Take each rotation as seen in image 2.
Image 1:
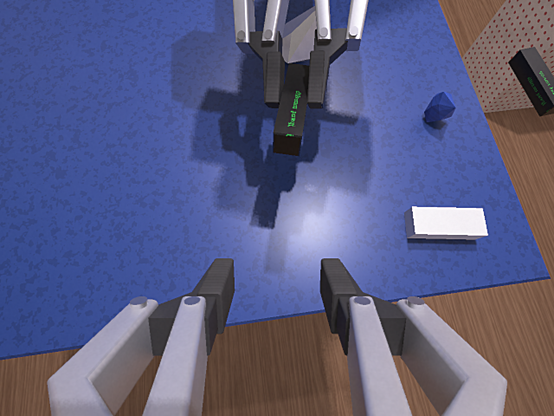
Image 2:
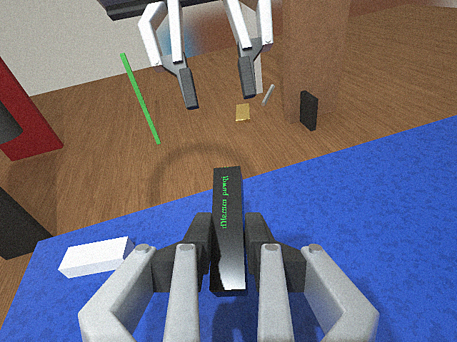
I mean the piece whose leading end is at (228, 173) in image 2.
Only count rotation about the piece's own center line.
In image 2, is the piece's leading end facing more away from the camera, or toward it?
Away
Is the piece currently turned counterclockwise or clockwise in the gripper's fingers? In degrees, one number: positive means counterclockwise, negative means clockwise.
8.4
